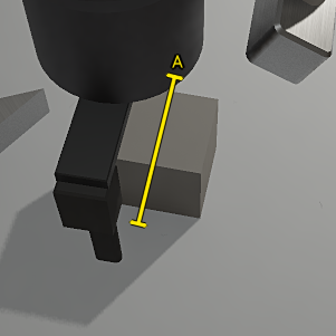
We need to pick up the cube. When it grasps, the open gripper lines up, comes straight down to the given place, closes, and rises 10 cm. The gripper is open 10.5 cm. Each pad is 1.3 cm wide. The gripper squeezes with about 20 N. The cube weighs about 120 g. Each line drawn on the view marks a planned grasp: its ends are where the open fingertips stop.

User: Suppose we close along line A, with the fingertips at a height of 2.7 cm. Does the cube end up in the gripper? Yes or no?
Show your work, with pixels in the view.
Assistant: Open fingertips: [138, 223] and [174, 76]
Way in: clear.
The fingers overlap it by 2.4 cm from their tips.
Width at the pads: 5.0 cm
Once gripped, the pads press on it head-on.
Weight: about 120 g
Center of mass: [166, 152], 0.6 cm horizontally from the middle of where it's gripped
The pads can hold that.
Answer: Yes
